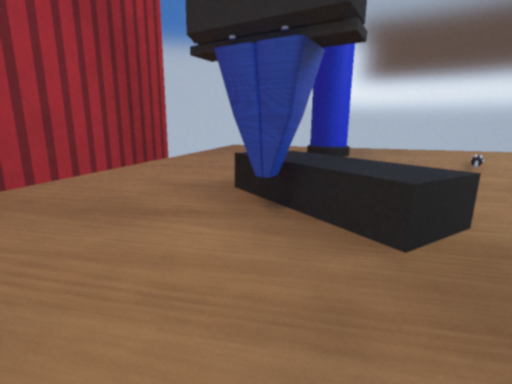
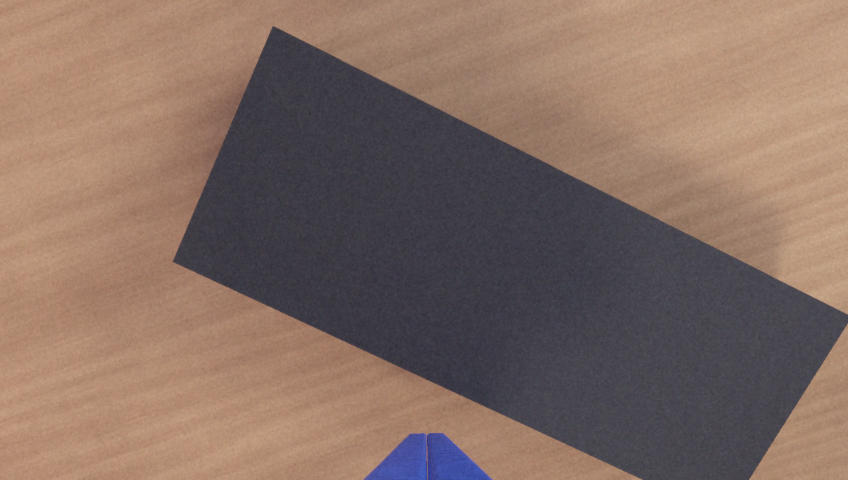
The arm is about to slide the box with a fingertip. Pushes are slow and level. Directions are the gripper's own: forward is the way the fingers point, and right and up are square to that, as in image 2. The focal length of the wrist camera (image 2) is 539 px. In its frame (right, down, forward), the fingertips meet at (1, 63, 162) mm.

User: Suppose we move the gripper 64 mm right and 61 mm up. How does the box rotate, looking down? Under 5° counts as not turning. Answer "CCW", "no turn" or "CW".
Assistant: CCW
